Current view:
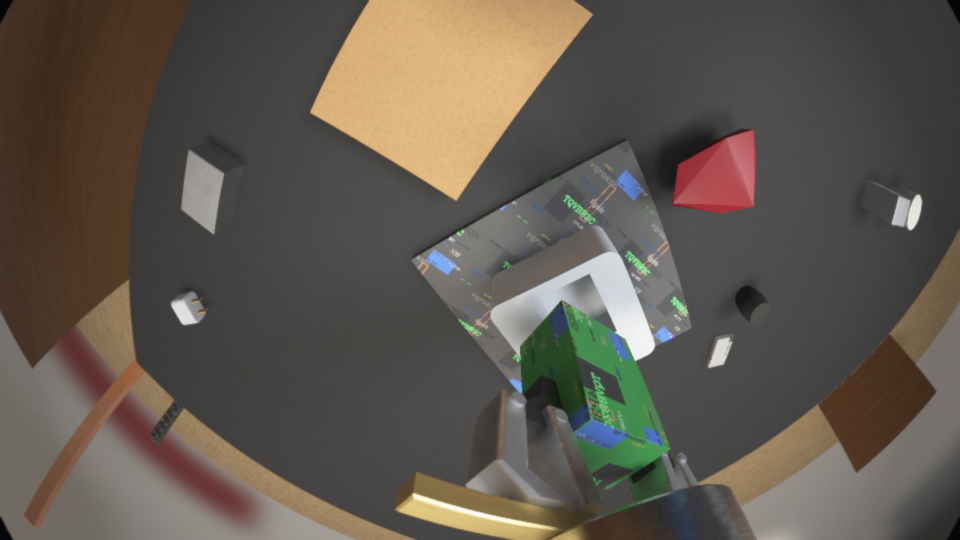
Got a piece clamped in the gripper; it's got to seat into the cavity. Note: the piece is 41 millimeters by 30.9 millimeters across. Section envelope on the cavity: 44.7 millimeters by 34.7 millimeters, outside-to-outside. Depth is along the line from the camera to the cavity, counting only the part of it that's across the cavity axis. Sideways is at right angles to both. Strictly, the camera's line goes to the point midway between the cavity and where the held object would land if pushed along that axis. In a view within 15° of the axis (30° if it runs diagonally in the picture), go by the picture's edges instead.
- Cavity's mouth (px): (576, 317)
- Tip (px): (574, 343)
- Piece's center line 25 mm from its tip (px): (583, 380)
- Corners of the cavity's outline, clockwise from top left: (530, 302), (589, 273), (617, 331), (564, 354)
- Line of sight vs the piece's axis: 41°
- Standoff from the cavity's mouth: 29.4 mm
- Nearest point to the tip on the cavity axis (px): (585, 353)
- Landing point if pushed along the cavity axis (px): (565, 307)
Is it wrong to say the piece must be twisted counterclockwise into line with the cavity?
Yes
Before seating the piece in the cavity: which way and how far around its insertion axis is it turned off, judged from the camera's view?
counterclockwise 26°
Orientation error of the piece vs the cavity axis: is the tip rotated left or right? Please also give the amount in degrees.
1° left
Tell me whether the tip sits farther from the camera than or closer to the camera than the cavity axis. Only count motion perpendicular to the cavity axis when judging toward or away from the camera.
Closer
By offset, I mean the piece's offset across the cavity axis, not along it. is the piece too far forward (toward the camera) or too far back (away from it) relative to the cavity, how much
too far forward, 9.0 mm
